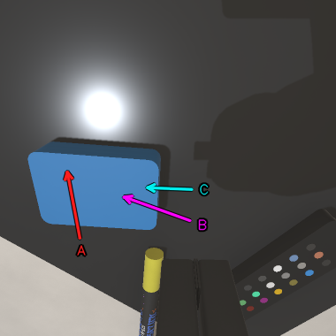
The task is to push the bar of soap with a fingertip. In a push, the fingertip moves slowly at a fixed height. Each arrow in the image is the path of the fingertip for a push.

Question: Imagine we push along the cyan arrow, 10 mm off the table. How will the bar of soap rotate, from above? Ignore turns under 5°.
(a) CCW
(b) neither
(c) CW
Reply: b

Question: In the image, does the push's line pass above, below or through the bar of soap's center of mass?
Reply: Through it

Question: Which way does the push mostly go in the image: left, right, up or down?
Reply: left
